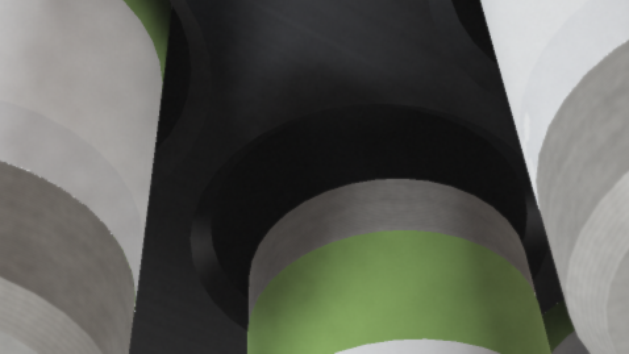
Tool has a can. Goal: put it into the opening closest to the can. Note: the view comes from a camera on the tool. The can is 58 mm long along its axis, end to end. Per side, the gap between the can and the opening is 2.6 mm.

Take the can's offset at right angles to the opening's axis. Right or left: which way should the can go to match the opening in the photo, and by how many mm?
Left, 1.4 mm
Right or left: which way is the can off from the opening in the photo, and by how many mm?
Right, 1.4 mm
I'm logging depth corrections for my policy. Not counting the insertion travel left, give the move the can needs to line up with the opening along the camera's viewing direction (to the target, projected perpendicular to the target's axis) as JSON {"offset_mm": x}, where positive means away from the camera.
{"offset_mm": -1.0}
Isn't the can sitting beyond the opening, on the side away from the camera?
Yes
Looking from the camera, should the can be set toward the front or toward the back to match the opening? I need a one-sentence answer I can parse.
It should be set toward the front.
